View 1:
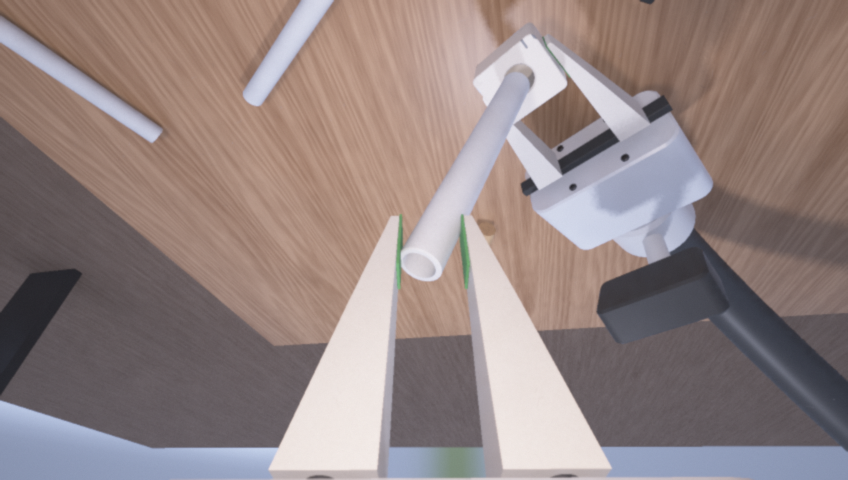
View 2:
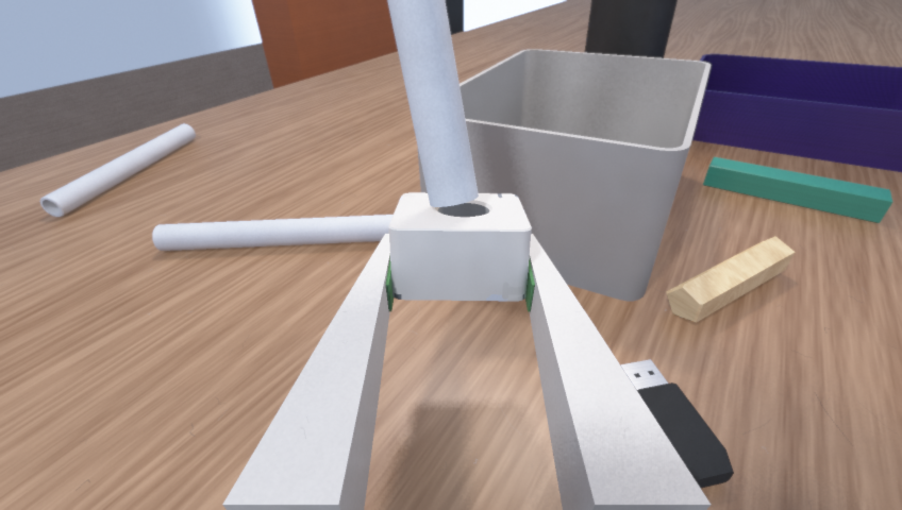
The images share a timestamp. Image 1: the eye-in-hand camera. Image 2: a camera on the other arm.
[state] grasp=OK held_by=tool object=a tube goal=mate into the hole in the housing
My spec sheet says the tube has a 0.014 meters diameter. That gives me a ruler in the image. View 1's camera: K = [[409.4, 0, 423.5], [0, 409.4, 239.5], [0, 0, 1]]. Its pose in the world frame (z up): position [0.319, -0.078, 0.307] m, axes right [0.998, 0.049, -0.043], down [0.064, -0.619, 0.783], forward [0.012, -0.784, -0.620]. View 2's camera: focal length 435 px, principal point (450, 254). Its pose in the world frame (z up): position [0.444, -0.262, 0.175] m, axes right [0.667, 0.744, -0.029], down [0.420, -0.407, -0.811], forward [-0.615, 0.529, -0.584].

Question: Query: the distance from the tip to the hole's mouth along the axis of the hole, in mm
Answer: 2

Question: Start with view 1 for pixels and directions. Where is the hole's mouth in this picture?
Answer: (519, 80)

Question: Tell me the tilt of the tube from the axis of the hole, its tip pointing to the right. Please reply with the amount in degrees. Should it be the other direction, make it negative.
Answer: 13

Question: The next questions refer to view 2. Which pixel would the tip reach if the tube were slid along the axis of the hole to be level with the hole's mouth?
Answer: (454, 208)

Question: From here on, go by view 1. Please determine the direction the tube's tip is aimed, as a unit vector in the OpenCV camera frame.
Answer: [0.37, -0.66, 0.65]

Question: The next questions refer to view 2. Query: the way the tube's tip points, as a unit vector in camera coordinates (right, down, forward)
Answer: [0.19, 0.94, 0.30]

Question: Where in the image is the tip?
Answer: (454, 200)

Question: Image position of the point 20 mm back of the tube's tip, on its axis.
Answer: (440, 128)

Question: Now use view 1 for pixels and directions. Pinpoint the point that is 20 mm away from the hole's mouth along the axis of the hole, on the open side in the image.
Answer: (520, 96)

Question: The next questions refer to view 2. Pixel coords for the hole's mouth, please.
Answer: (463, 207)

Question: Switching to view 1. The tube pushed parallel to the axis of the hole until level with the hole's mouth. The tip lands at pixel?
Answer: (515, 84)

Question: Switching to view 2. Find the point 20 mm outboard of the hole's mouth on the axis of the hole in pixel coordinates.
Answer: (464, 136)

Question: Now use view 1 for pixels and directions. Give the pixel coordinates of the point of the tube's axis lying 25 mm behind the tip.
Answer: (503, 108)

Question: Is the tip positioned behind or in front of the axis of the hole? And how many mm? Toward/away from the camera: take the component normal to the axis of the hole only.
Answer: 2 mm behind

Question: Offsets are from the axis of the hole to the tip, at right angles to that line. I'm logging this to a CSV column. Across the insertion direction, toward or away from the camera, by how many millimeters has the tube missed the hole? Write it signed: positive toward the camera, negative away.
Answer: -2

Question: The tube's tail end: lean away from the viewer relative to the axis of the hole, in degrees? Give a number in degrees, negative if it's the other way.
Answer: 1

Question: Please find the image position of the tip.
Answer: (515, 86)
